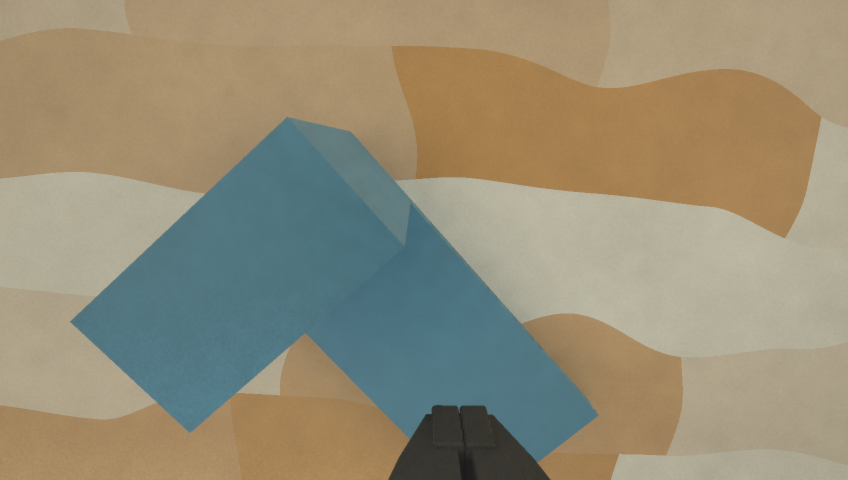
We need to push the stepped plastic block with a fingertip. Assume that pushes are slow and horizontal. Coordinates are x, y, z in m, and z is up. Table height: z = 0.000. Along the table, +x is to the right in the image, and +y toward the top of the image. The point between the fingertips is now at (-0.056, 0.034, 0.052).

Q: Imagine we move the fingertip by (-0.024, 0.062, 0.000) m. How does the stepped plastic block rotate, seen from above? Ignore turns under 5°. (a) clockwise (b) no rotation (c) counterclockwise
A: c

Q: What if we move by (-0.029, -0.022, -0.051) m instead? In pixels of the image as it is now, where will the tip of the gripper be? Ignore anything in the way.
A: (359, 413)

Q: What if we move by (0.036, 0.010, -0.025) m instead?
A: (582, 356)
